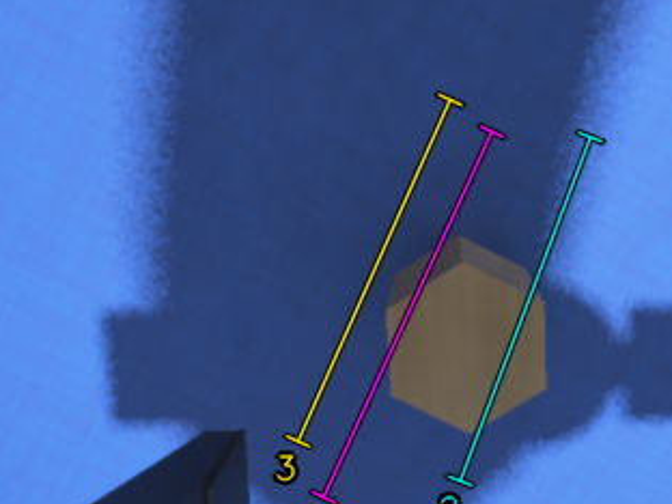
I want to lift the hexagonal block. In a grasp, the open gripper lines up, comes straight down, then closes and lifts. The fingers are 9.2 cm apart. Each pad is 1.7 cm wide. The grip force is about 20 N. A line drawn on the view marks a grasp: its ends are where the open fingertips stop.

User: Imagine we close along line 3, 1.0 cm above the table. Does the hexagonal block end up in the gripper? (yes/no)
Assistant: no
